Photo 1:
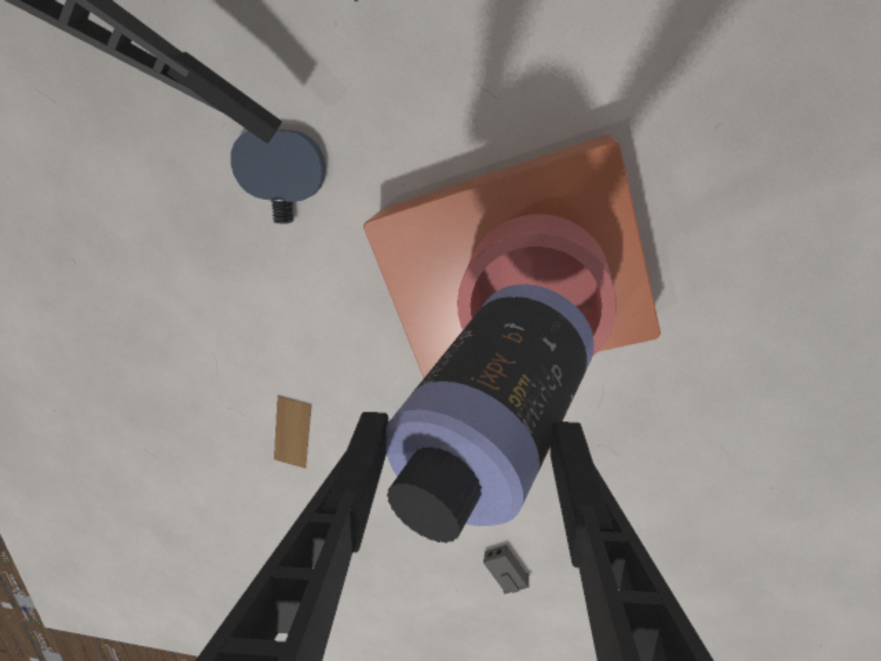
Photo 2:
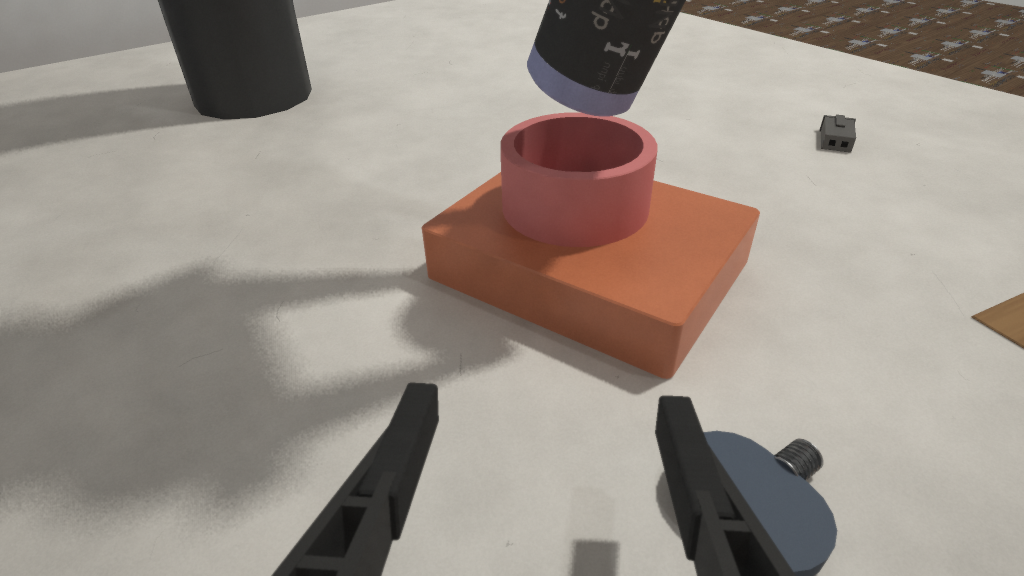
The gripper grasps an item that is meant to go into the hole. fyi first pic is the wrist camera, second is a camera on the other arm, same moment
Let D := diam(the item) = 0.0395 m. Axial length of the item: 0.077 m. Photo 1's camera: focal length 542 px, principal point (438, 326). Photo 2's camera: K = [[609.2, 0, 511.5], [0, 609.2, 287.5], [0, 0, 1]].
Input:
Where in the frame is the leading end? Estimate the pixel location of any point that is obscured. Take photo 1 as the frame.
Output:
(536, 332)
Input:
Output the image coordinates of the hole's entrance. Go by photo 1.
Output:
(534, 309)
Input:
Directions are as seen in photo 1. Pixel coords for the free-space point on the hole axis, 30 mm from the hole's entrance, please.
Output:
(531, 345)
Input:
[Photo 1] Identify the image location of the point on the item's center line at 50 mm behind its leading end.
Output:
(472, 434)
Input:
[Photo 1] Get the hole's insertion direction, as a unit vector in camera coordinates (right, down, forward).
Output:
[0.19, -0.42, 0.89]
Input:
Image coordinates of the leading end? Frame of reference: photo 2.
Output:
(577, 86)
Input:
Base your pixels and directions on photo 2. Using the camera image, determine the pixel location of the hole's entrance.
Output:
(578, 142)
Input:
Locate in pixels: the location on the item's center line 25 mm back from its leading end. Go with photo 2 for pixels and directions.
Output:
(607, 18)
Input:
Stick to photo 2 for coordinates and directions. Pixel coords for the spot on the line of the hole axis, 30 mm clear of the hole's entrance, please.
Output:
(582, 59)
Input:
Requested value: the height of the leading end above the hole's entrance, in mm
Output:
20.4 mm
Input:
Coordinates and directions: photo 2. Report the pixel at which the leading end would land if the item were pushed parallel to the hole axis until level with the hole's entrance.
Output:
(575, 141)
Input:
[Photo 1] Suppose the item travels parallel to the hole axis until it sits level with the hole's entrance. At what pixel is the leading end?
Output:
(538, 309)
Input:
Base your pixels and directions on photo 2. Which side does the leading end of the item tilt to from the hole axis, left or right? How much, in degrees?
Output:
left, 20 deg
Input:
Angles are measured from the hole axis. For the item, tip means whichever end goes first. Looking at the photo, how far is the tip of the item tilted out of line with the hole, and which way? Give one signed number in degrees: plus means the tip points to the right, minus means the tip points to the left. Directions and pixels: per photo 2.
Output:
-20°
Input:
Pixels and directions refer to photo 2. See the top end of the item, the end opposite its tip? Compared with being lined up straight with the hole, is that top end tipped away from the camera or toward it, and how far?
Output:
Toward the camera, 6 degrees.
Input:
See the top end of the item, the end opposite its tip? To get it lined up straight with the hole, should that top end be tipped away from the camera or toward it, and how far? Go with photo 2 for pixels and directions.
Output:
Away from the camera, 6 degrees.
